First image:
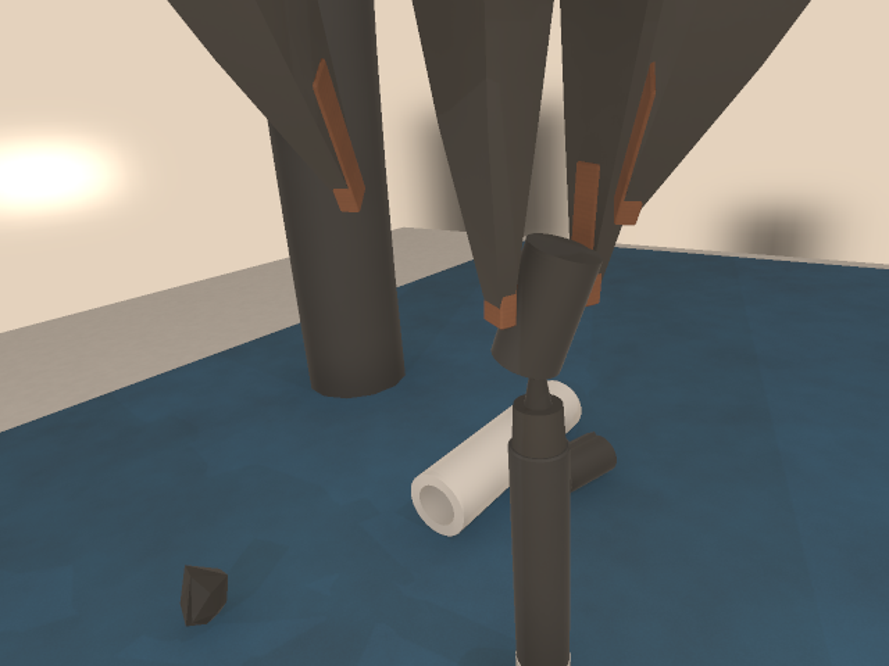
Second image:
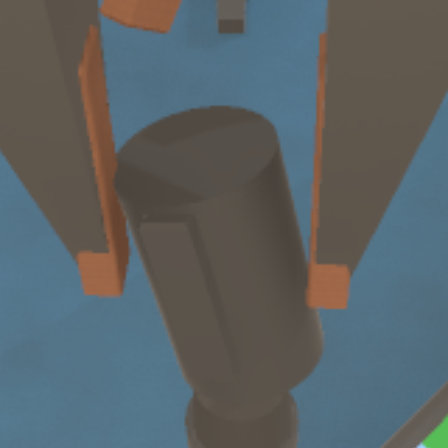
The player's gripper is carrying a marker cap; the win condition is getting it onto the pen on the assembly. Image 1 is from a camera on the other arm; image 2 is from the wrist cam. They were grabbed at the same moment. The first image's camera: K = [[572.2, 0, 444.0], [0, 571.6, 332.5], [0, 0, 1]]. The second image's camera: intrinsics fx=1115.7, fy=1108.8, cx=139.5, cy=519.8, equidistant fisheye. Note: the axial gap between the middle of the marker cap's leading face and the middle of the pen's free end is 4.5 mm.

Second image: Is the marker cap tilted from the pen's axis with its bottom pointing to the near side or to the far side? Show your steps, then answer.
If it were straight, the marker cap would be seen about 30° from end-on
It's seen about 46° from end-on
Its top leans 46 - 30 = 16° to the far side, so its bottom points to the near side
Answer: Near side
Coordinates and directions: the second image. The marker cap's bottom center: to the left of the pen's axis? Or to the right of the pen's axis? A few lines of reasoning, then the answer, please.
Bottom at (251, 351), pen at (239, 349)
Gap along the axis ≈ 4.5 mm
Pushed straight on, it lands at (252, 366)
Its miss has a component of 12.2 px right
Scale that way ≈ 7.08 px/mm
Offset = 12.2 / 7.08 = 1.7 mm
Answer: Right
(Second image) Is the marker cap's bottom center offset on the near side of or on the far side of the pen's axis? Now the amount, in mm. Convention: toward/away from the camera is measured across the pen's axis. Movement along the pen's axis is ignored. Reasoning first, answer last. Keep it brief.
The second image: bottom at (251, 351), pen at (239, 349)
The first image: bottom at (525, 359), pen at (537, 375)
Let g be the gap along the axis, d the offset away from the second image's camera, and s the offset to the right in the second image
s ≈ 1.7 mm
In the second image it looks -0.3 mm out along the axis: 0.5 g + 0.87 d - 0.01 s = -0.3
In the first image it looks 4.5 mm out along the axis: 0.91 g - 0.31 d - 0.29 s = 4.5
Solving: g = 4.5 mm, d = -2.9 mm
Answer: Near side, 2.9 mm
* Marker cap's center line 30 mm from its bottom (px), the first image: (559, 261)
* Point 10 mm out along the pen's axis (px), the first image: (536, 342)
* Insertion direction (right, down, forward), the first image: [0.07, 0.93, 0.35]
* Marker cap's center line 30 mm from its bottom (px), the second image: (200, 177)
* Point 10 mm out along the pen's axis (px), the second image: (237, 312)
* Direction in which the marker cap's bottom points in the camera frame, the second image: [0.27, 0.59, 0.76]
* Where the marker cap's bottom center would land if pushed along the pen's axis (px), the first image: (525, 374)
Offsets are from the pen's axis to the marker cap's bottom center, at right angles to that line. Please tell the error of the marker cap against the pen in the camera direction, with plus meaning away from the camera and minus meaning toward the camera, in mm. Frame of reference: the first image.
+1.0 mm
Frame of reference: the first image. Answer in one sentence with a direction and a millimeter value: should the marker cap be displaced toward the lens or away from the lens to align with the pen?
It should be displaced 1.0 mm toward the lens.
